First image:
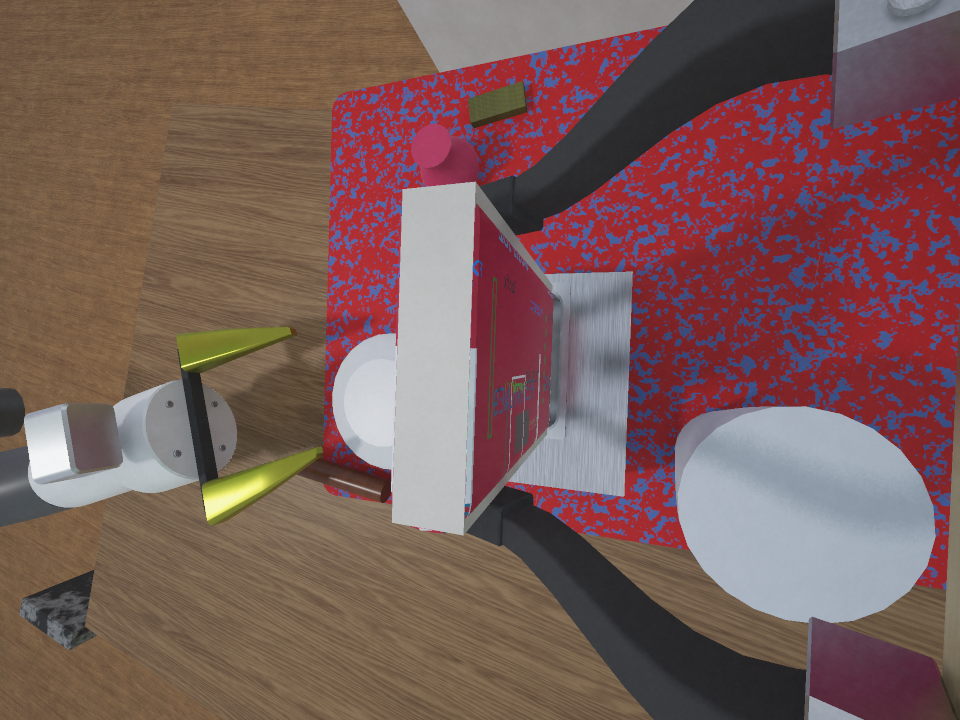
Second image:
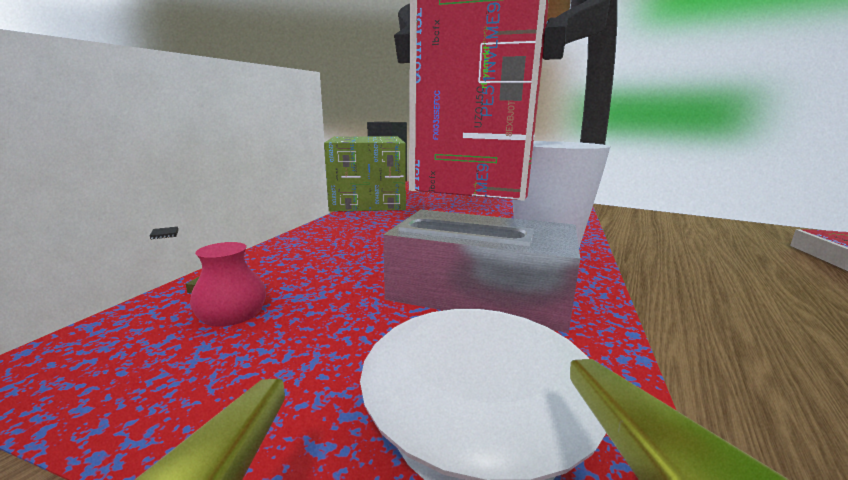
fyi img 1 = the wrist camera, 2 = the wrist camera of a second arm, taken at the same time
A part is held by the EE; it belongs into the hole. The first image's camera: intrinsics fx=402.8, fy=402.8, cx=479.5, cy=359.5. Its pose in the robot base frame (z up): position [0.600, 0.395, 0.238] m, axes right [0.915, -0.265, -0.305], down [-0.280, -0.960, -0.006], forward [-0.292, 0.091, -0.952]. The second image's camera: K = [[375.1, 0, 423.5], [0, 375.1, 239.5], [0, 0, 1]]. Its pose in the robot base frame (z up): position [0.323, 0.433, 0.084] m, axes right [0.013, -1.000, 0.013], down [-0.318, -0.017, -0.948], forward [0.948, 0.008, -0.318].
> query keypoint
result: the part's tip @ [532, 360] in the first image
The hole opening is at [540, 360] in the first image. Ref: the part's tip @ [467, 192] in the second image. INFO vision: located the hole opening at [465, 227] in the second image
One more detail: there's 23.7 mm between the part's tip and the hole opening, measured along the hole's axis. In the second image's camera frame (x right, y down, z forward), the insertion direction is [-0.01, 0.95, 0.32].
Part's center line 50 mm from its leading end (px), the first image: [509, 360]
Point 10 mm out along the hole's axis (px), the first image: [537, 360]
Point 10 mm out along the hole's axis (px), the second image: [466, 213]
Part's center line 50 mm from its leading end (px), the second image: [472, 111]
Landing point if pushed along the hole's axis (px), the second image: [466, 227]
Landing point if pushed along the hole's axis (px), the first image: [540, 360]
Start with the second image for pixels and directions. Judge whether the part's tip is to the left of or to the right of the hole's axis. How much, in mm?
Right, 0.2 mm
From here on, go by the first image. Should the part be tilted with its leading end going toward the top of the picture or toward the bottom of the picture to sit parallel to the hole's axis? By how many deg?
0°
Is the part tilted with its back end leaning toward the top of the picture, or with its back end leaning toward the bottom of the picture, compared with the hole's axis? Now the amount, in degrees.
0°
